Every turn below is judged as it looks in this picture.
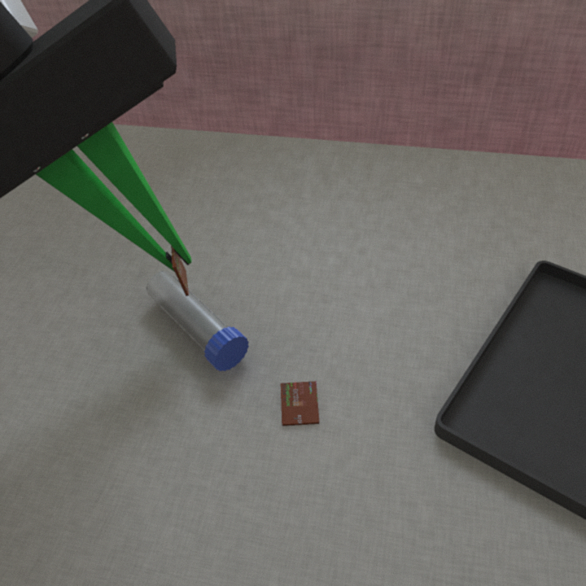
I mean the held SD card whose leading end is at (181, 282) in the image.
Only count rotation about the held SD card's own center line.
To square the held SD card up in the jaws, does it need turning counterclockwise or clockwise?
counterclockwise
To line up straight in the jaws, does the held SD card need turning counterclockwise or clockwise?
counterclockwise
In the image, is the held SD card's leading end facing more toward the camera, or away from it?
toward
